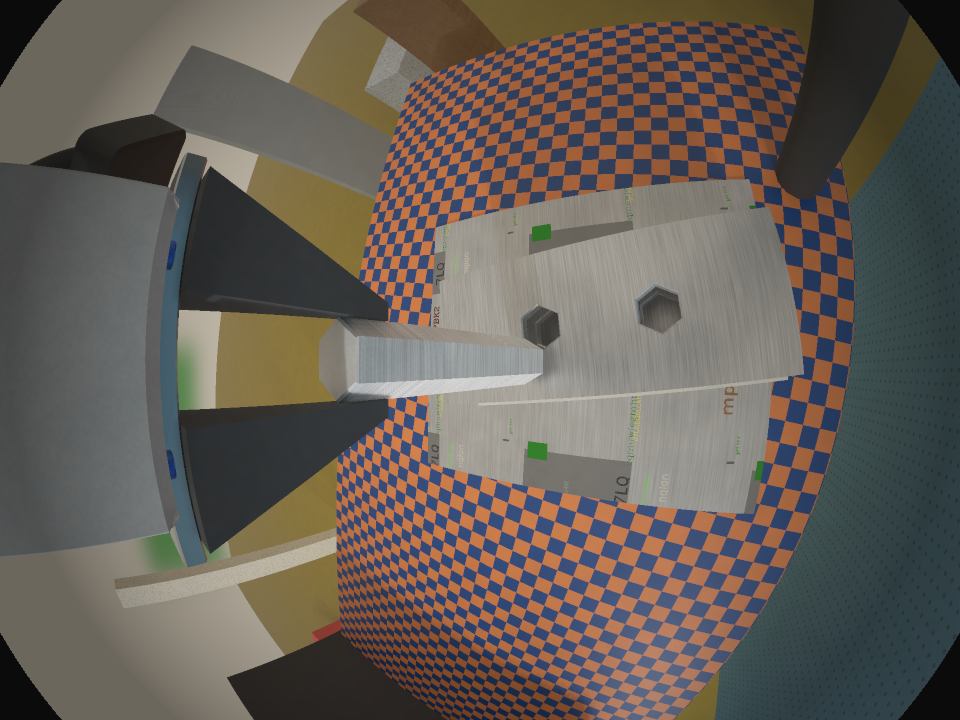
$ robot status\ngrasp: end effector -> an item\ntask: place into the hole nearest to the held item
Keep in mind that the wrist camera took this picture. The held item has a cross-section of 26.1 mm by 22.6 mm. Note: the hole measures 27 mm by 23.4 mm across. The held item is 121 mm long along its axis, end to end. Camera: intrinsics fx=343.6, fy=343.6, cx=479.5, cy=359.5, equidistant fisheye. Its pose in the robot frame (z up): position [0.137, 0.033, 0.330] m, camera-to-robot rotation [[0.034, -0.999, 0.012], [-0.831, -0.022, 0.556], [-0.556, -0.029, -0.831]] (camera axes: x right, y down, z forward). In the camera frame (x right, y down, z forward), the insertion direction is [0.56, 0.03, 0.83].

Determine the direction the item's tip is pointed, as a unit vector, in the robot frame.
[0.02, -0.01, -1.00]
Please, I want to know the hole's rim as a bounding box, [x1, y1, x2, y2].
[521, 305, 559, 348]
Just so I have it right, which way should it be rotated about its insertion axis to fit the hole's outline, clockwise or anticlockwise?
Anticlockwise
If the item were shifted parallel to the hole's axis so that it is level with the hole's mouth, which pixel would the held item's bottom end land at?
(533, 361)
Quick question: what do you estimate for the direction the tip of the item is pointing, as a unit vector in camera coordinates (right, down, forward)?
[0.57, 0.01, 0.82]
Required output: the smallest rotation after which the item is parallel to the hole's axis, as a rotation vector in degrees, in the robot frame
[1, 1, 0]
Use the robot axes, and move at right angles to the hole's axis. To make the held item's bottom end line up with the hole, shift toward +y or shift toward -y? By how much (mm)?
3.9 mm -y
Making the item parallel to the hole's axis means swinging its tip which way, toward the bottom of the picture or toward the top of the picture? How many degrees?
1 degree down
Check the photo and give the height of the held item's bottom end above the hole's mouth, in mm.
10.6
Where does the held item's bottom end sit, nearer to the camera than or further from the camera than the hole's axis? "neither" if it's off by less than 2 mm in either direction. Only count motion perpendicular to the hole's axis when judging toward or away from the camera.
neither
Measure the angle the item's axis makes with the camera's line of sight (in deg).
27
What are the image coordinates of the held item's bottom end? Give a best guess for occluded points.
(525, 361)
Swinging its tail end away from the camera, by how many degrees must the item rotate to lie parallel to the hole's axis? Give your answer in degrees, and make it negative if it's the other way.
-1
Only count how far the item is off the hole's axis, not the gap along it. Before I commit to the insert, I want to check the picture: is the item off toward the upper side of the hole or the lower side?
It's off toward the lower side in the picture.
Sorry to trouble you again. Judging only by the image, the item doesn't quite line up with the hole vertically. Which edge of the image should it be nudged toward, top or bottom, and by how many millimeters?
Top, 21.3 mm
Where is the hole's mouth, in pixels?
(540, 326)
